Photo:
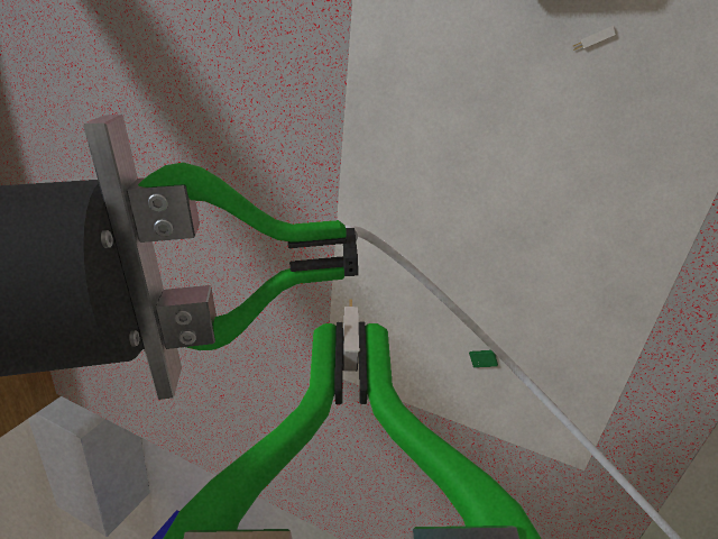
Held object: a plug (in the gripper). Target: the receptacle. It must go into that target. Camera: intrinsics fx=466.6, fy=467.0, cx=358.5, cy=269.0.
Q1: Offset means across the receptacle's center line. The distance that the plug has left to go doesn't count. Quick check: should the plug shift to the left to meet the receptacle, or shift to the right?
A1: It should shift to the right.
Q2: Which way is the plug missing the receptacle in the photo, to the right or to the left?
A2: It's missing it to the left.
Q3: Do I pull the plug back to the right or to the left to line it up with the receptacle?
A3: right
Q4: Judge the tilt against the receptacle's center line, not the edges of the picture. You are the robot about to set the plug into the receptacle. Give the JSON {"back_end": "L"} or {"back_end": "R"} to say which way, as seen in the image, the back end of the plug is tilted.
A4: {"back_end": "L"}
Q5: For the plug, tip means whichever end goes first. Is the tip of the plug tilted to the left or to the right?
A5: The tip is tilted to the right.
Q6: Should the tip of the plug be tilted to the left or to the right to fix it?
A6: The tip should be tilted to the left.
